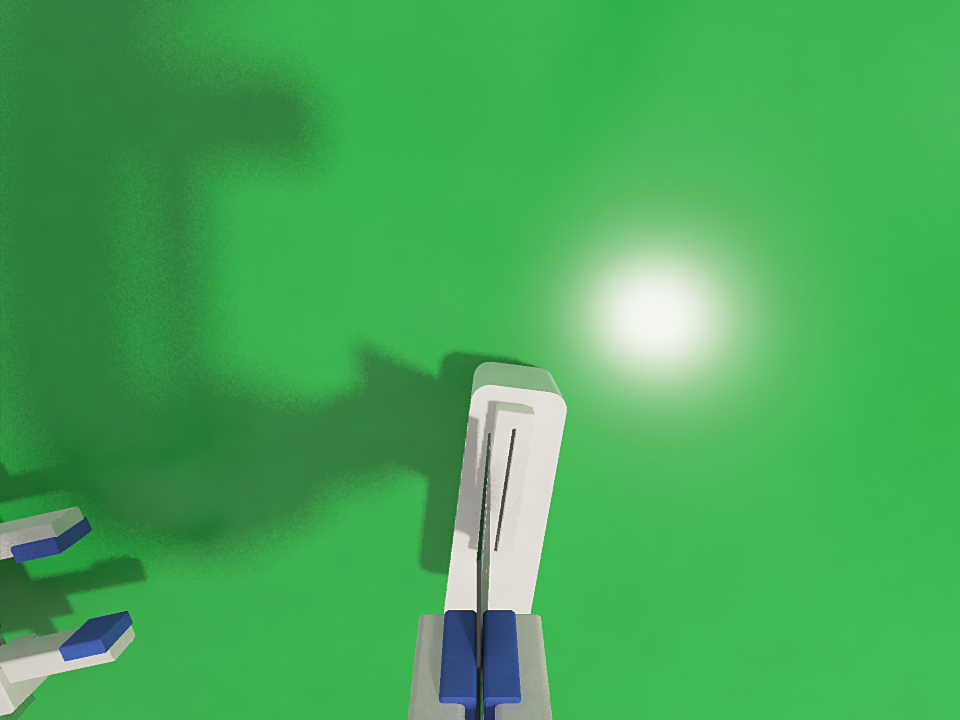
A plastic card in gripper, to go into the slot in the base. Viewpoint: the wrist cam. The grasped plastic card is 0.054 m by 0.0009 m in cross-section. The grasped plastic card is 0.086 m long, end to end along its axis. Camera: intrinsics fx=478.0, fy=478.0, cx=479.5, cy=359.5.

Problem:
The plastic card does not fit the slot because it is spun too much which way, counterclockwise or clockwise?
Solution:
counterclockwise
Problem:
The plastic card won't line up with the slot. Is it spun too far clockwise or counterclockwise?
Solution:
It's spun 7° too far counterclockwise.
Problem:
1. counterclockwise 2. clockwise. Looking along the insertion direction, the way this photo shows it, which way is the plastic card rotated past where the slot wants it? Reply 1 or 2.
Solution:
1
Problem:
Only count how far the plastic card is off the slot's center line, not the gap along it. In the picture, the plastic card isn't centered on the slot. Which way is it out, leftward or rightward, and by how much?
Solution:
Leftward, 6.2 mm
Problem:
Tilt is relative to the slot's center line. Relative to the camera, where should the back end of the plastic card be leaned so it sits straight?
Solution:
Away from the camera
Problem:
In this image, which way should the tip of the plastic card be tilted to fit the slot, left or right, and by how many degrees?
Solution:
Left, 2 degrees
